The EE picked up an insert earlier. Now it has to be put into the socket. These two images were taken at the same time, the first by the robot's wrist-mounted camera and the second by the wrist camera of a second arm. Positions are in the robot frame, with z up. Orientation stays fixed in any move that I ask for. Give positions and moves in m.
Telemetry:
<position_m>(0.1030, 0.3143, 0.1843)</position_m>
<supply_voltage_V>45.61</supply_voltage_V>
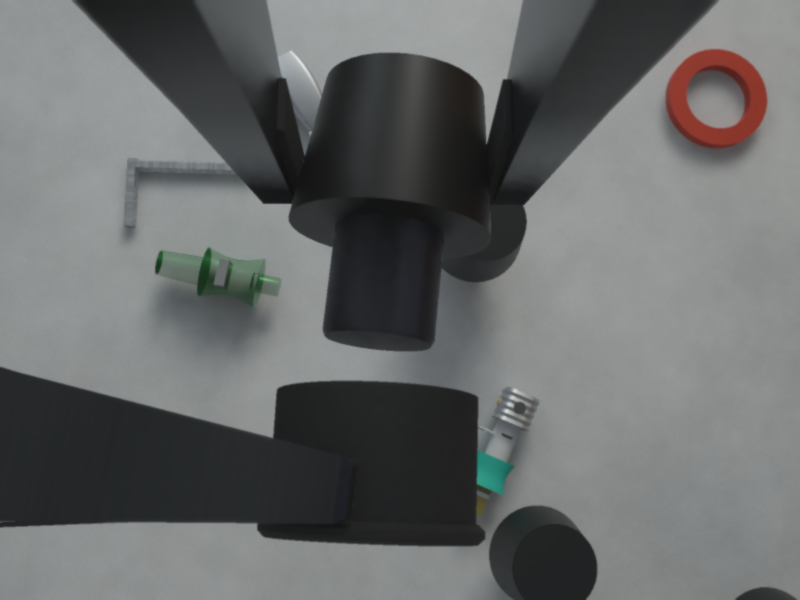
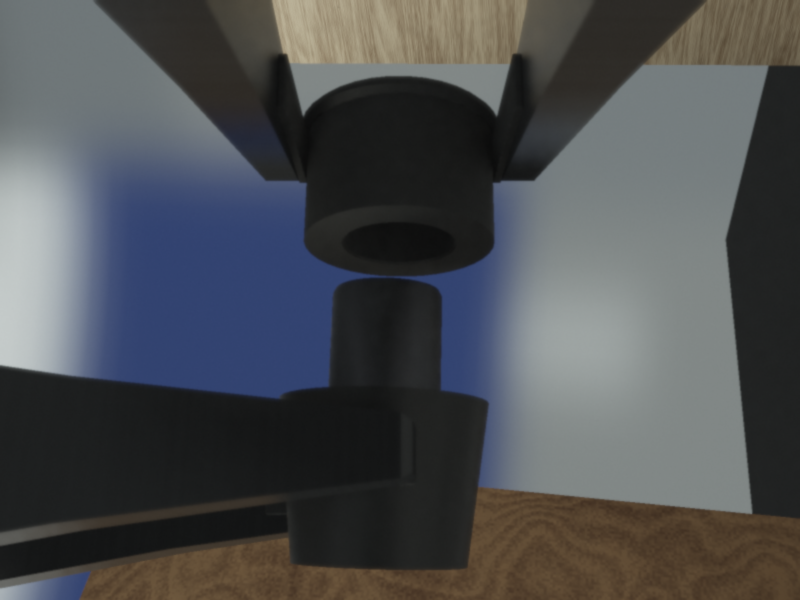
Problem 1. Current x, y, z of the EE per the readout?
(0.1030, 0.3143, 0.1843)

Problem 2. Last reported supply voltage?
45.61 V
